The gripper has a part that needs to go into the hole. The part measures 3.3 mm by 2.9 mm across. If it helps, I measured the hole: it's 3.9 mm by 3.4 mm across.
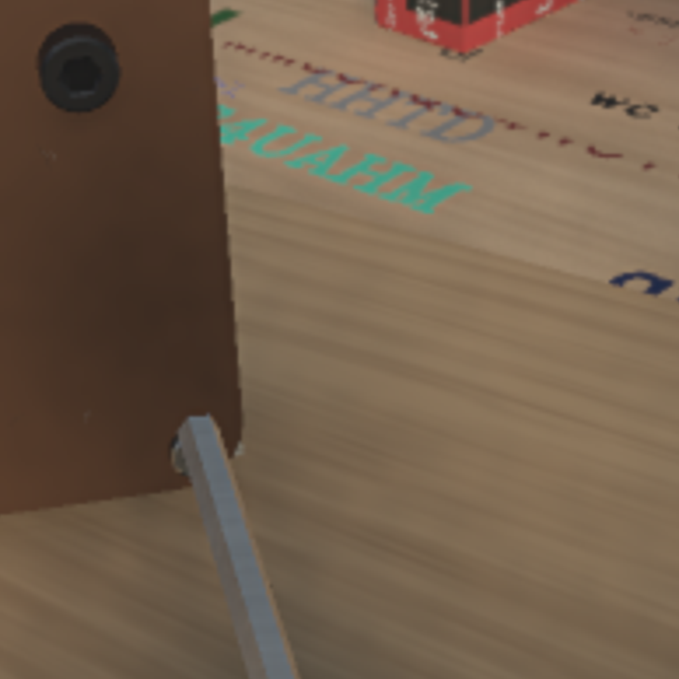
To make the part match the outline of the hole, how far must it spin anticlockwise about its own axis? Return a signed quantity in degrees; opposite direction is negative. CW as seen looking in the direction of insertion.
7

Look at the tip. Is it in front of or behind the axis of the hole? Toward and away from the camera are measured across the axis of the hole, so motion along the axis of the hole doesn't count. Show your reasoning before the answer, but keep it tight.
Tip at [197, 429], hole at [80, 76]
Gap along the axis ≈ 44.4 mm
Pushed straight in, it lands at [135, 181]
Its miss has a component of 114.7 px away from the viewer
Scale that way ≈ 9.33 px/mm
Offset = 114.7 / 9.33 = 12.3 mm
=> Behind

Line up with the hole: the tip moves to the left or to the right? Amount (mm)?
3.0 mm left

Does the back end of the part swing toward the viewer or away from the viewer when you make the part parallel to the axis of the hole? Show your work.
Tip at [197, 429]
20 mm back along its center line: [251, 602]
If it were straight, that would be at [237, 590]
The difference has a component of 15.7 px away from the viewer
At about 11.01 px/mm, that's 15.7 / 11.01 = 1.4 mm
Its back end leans asin(1.4 / 20) = 4° that way, so its tip points toward the viewer
=> Toward

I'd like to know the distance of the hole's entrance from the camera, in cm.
17.2 cm

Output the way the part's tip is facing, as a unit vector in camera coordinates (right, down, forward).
[-0.09, -0.60, 0.80]

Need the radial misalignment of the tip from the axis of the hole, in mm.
12.6

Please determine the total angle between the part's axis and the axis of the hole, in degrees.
5
